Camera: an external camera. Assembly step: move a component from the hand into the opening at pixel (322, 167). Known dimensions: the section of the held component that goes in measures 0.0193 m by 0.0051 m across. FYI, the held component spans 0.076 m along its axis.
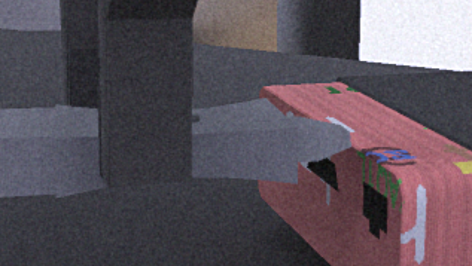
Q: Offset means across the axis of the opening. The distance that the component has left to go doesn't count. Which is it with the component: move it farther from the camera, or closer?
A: Move it farther from the camera, 26.2 mm.

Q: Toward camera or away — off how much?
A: 26.2 mm toward the camera.

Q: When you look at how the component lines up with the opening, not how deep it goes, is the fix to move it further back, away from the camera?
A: Yes

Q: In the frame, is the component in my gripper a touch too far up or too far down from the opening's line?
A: up

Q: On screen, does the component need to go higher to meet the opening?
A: No

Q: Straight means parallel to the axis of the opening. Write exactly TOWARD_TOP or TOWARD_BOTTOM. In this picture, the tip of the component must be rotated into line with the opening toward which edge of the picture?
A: TOWARD_TOP

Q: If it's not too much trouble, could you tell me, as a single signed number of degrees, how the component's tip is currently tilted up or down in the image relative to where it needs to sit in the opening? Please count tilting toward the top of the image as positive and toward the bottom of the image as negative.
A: -2°

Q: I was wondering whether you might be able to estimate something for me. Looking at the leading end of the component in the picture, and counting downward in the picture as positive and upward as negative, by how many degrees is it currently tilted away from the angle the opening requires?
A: +2°

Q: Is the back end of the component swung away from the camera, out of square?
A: Yes

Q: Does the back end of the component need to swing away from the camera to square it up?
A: No
